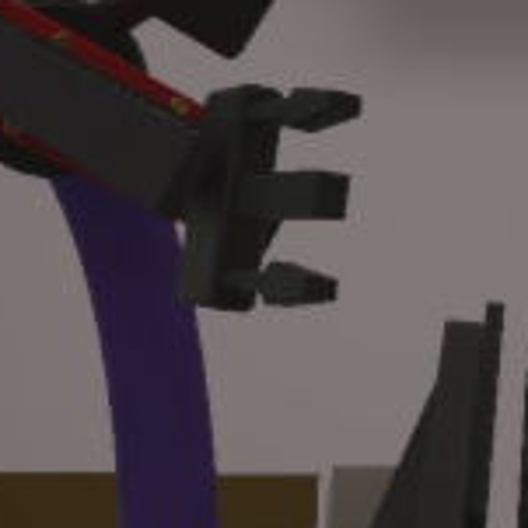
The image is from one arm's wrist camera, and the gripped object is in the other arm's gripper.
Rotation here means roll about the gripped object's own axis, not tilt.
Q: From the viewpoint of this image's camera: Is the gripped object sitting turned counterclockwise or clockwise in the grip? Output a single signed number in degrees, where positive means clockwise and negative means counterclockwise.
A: -17
